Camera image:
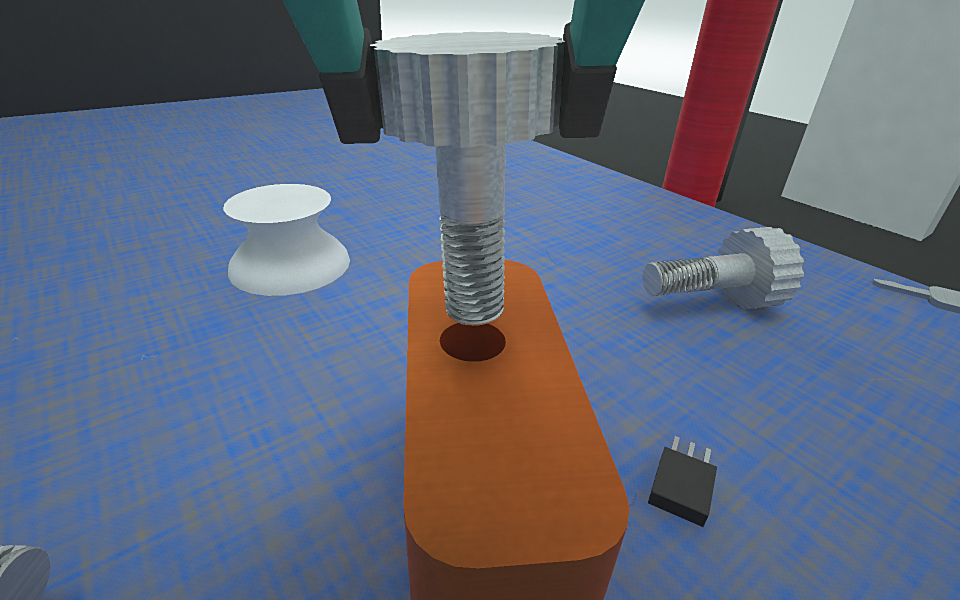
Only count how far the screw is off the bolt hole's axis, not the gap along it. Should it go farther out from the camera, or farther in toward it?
Farther in toward the camera, 7.9 mm.
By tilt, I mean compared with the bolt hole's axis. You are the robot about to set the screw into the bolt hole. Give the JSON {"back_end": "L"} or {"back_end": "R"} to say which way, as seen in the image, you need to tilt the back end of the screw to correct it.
{"back_end": "R"}
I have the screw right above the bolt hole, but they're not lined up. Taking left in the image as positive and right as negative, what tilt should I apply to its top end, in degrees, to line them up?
-3°
